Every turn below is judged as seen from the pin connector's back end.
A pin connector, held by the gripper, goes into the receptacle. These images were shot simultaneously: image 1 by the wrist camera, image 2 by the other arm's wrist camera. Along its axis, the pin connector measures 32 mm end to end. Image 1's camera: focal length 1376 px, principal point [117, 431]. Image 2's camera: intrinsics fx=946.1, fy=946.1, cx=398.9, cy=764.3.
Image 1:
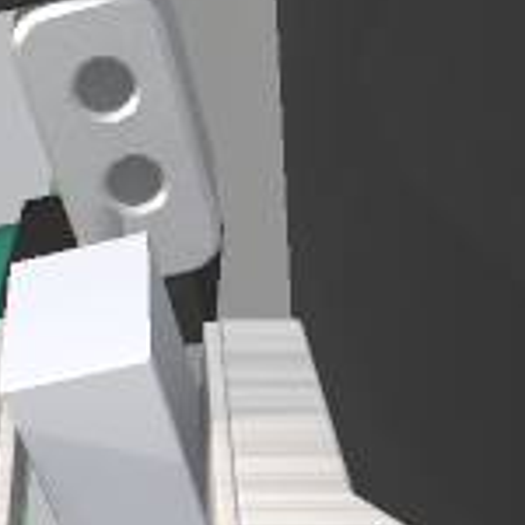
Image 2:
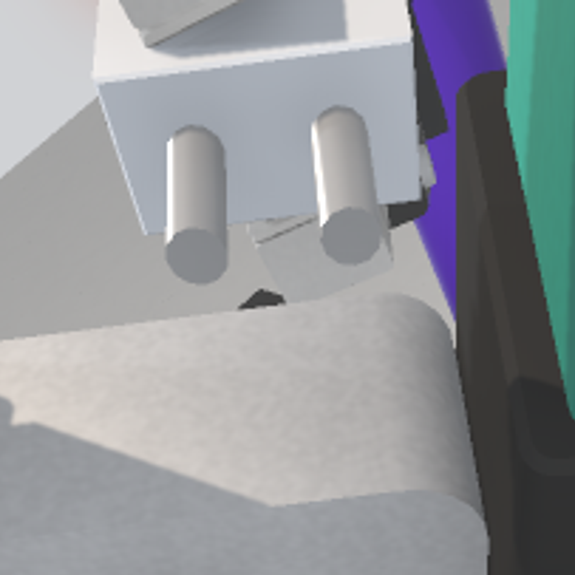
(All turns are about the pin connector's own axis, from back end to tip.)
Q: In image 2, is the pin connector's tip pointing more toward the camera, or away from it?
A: toward

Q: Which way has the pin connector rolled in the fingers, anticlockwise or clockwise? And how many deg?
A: anticlockwise, 16°

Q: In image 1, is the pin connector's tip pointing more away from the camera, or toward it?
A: away
